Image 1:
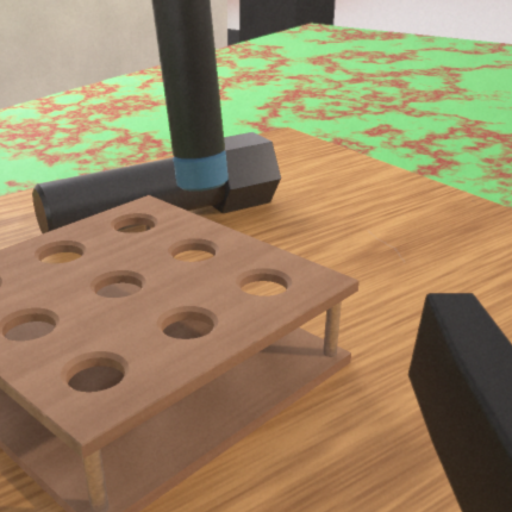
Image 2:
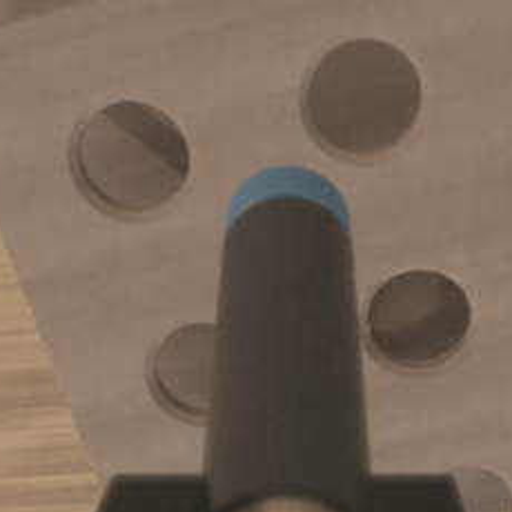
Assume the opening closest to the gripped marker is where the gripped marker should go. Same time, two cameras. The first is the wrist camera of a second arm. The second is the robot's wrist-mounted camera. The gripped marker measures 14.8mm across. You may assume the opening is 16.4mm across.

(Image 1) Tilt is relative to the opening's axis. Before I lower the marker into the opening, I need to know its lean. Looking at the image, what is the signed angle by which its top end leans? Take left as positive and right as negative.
5°
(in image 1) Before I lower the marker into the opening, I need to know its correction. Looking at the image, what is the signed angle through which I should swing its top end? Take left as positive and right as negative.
-5°
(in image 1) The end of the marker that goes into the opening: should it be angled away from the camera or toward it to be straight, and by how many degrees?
Away from the camera, 4°
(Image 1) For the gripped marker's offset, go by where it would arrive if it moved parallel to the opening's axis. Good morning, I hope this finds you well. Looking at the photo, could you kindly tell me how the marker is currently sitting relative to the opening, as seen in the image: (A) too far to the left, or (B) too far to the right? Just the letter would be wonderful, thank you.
B
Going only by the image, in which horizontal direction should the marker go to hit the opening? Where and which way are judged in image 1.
Leftward
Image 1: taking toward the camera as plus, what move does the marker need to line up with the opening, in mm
+8.2 mm
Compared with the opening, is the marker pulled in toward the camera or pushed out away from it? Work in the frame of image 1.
Pushed out
